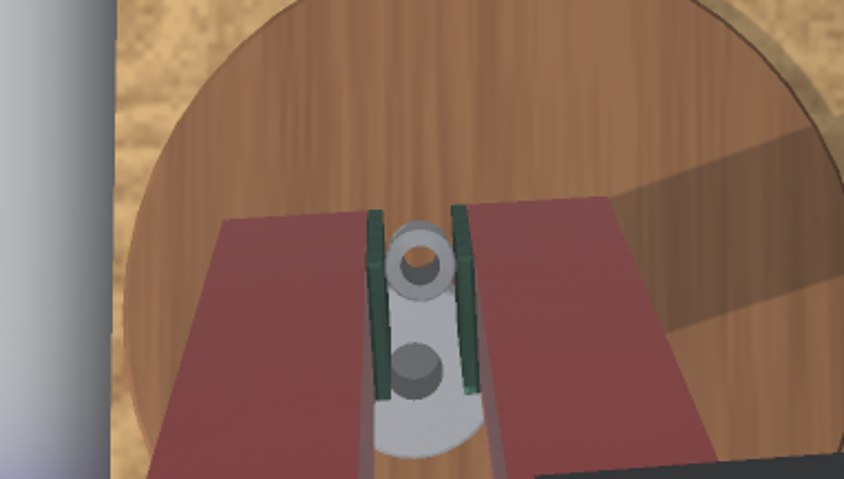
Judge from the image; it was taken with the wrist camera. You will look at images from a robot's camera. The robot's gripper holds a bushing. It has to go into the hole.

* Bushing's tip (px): (419,250)
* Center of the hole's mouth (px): (414,371)
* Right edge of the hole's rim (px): (443,371)
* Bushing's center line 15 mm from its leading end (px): (419,258)
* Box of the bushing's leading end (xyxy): [388, 220, 449, 281]
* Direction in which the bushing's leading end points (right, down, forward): [-0.08, 0.03, 1.00]
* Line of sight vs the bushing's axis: 3°

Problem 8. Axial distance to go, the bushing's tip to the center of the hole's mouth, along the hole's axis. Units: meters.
Can't tell exactly from nearly end-on: probably 0.0080 to 0.0280 m. A look from the side would help.
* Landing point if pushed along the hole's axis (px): (417,247)
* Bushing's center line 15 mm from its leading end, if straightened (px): (420,253)

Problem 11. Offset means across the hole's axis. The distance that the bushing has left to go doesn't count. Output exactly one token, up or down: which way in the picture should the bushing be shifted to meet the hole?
down

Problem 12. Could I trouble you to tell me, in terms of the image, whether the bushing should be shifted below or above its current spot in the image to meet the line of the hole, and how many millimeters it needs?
Below, 14.8 mm

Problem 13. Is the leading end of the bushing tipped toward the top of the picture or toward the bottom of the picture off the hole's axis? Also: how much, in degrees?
2° up

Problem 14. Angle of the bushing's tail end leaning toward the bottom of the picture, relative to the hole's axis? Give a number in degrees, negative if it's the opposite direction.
+2
